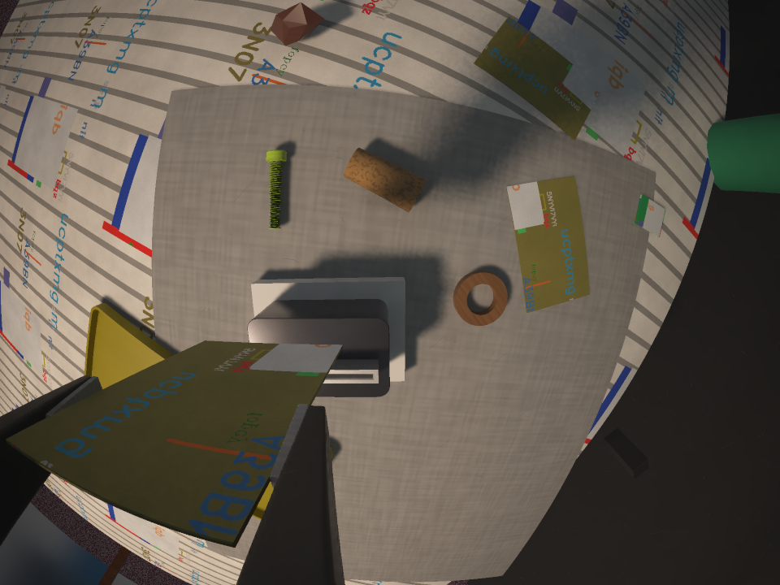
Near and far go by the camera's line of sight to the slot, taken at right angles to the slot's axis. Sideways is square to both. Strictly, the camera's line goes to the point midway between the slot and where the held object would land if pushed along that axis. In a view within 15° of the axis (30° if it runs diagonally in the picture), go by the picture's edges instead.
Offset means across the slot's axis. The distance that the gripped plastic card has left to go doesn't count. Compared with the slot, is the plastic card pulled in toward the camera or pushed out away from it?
Pulled in
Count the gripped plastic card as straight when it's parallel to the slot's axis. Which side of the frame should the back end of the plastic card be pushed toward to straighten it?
Right
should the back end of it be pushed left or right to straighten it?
right
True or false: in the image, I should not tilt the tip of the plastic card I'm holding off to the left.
False
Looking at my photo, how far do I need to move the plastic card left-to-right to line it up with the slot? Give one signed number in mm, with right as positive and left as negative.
+23.3 mm
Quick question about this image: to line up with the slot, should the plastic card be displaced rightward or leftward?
It should be displaced rightward.
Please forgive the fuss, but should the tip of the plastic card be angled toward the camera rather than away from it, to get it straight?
Yes
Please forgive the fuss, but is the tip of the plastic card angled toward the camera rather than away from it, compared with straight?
No
